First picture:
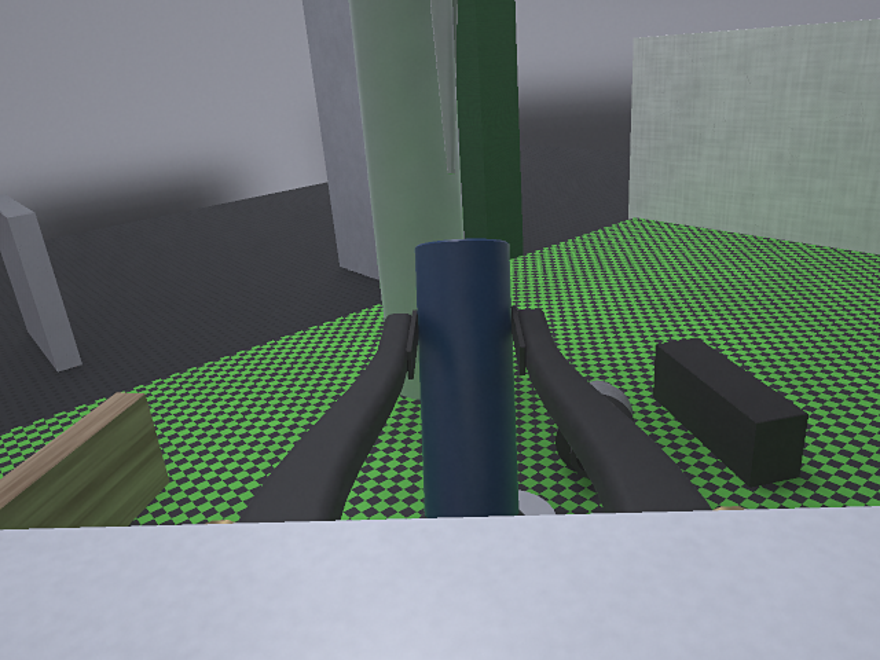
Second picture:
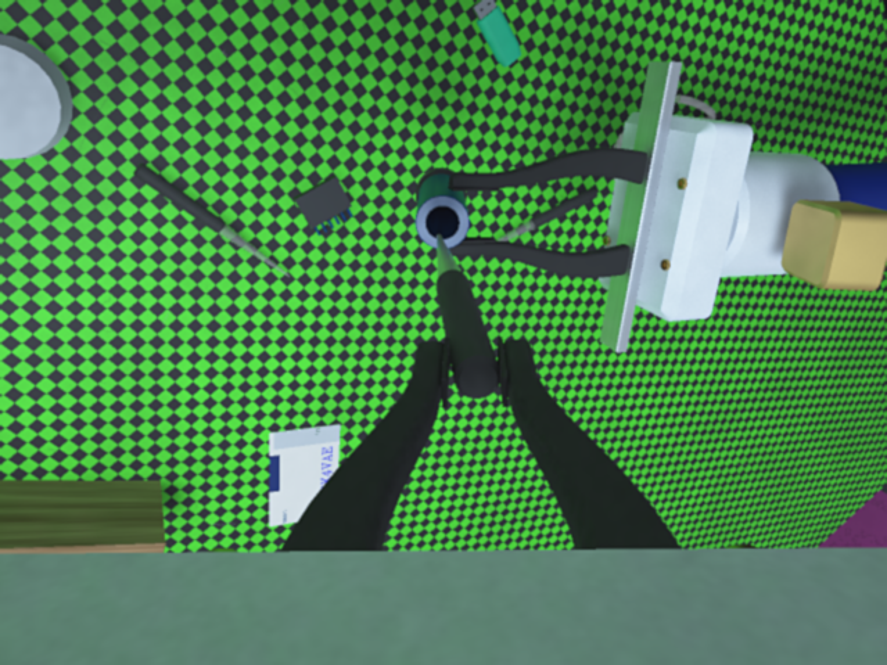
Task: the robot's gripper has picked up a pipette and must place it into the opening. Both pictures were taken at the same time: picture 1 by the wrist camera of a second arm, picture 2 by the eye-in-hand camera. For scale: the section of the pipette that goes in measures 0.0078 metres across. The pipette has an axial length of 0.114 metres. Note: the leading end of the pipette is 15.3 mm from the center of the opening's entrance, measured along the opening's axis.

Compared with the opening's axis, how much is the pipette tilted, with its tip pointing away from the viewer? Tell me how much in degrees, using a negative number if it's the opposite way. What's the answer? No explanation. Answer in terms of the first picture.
3

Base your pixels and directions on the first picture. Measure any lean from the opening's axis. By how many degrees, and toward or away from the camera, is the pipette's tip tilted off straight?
3 degrees, away from the camera.

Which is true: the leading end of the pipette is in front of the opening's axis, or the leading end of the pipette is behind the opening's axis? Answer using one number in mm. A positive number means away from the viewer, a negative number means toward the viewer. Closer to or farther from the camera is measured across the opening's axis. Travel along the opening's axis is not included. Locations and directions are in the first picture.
1.2

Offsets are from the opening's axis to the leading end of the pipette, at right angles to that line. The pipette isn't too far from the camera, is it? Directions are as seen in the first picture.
Yes, it is.

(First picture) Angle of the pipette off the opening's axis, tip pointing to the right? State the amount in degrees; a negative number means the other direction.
0

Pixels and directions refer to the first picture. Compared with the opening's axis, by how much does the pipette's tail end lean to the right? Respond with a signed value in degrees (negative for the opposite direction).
0

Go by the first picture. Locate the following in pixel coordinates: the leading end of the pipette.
[451, 173]

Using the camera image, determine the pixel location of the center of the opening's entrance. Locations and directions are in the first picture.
[461, 245]

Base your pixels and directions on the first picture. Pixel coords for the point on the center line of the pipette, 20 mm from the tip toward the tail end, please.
[447, 77]

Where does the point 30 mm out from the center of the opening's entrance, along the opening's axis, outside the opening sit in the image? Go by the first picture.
[456, 102]

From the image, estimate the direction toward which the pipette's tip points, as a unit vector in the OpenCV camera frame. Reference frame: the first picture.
[0.05, 1.00, 0.06]

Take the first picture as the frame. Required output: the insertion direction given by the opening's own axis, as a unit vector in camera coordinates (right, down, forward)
[0.04, 1.00, 0.00]

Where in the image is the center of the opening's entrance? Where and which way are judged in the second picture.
[442, 222]

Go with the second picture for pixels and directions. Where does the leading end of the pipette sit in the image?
[439, 236]

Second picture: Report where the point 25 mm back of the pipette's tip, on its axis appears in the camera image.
[444, 255]

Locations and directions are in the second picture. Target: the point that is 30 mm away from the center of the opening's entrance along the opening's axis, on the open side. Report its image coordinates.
[443, 242]

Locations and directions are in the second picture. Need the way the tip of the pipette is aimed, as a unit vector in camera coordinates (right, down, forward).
[-0.07, -0.37, 0.93]

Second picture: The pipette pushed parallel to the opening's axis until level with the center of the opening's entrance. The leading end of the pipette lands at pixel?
[438, 227]

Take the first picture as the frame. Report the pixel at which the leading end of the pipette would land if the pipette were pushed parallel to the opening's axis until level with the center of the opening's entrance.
[453, 246]

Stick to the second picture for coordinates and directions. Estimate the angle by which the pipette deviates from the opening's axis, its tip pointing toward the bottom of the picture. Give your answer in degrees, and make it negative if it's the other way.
-1
